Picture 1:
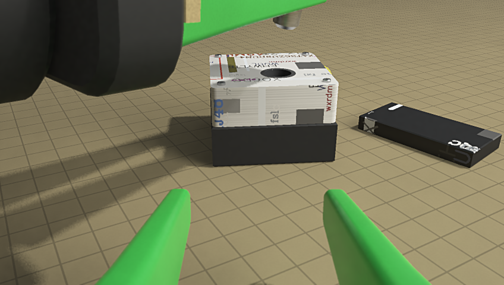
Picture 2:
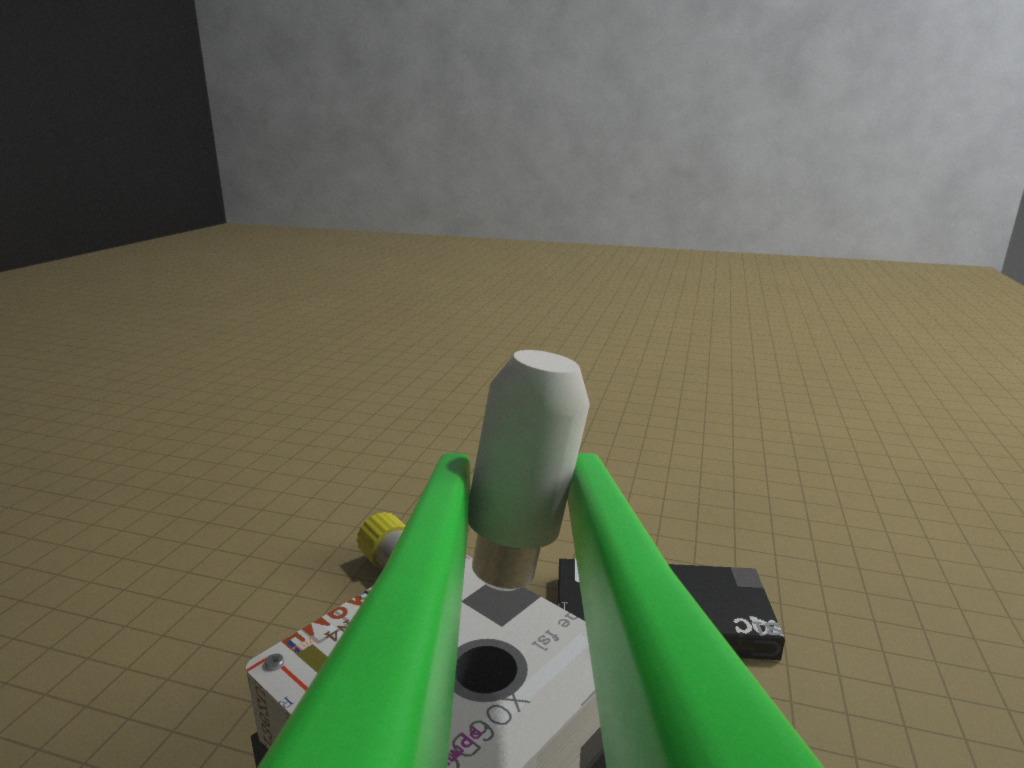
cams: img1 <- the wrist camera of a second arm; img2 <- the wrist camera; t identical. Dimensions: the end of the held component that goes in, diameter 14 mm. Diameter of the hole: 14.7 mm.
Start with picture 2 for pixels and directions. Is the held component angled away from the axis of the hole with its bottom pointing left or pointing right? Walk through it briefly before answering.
Bottom at (501, 577)
50 mm back along its center line: (546, 363)
If it were straight, that would be at (501, 363)
The difference has a component of 45.0 px right
At about 5.12 px/mm, that's 45.0 / 5.12 = 8.8 mm
Its top leans asin(8.8 / 50) = 10° that way, so its bottom points left
Answer: left
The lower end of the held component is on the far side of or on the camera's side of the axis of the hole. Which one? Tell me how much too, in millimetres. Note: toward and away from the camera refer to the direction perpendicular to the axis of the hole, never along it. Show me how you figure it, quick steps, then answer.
Picture 2: bottom at (501, 577), hole at (485, 668)
Picture 1: bottom at (285, 26), hole at (278, 73)
Let g be the gap along the axis, d the offset away from picture 2's camera, and s the offset to the right in picture 2
s ≈ 3.6 mm
In picture 2 it looks 18.6 mm out along the axis: 0.72 g + 0.7 d - 0.01 s = 18.6
In picture 1 it looks 24.0 mm out along the axis: 0.96 g + 0.22 d - 0.18 s = 24.0
Solving: g = 25.6 mm, d = 0.3 mm
Answer: far side, 0.3 mm
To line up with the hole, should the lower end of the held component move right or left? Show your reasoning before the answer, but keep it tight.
Bottom at (501, 577), hole at (485, 668)
Gap along the axis ≈ 25.6 mm
Pushed straight in, it lands at (501, 667)
Its miss has a component of 15.5 px right
Scale that way ≈ 4.28 px/mm
Offset = 15.5 / 4.28 = 3.6 mm
Answer: left
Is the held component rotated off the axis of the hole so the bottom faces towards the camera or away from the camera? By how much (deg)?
towards, 2 deg
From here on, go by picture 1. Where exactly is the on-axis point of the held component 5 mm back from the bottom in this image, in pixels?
(286, 17)
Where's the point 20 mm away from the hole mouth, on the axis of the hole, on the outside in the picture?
(278, 36)
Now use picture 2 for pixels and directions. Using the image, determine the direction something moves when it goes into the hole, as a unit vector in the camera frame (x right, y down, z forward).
[-0.01, 0.93, 0.37]
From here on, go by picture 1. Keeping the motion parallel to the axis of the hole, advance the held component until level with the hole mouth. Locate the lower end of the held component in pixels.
(283, 74)
